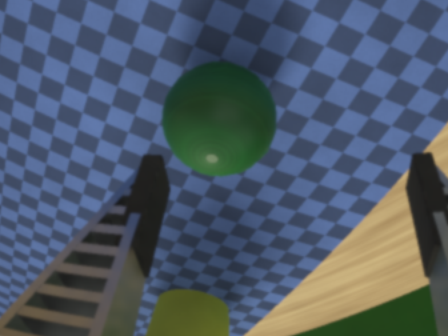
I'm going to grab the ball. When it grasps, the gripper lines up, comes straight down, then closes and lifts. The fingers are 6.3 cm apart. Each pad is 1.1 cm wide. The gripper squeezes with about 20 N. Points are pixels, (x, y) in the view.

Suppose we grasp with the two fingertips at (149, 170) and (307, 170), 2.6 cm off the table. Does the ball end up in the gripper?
No
